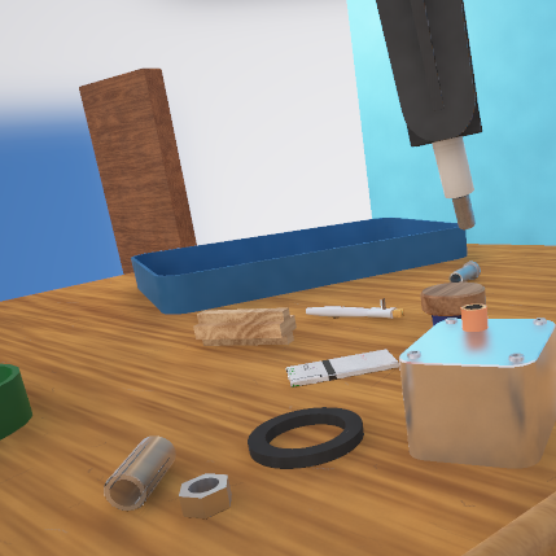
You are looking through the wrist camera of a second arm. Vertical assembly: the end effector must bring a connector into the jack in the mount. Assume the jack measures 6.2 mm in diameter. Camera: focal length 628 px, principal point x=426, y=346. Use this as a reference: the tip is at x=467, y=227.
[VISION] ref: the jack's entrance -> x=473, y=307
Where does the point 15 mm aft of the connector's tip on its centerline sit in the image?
x=456, y=180

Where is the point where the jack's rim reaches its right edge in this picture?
x=483, y=306

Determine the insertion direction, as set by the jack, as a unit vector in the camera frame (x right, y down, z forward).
[0.09, 0.95, 0.30]

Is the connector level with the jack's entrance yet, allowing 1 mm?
No

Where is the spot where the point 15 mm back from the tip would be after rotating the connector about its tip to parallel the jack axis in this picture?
x=464, y=178

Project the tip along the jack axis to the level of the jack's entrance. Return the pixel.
x=473, y=312

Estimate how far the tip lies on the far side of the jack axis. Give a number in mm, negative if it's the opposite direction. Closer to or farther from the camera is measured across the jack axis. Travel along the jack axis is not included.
-7.5

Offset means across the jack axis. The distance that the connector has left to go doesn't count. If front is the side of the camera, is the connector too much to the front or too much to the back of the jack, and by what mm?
Too much to the front, 7.5 mm.

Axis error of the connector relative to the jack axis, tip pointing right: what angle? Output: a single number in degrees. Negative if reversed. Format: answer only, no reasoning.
9.0

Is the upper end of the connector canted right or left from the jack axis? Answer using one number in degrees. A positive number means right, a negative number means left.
-9.0

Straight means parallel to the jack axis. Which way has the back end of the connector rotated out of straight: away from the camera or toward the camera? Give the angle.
Toward the camera, 9.5°
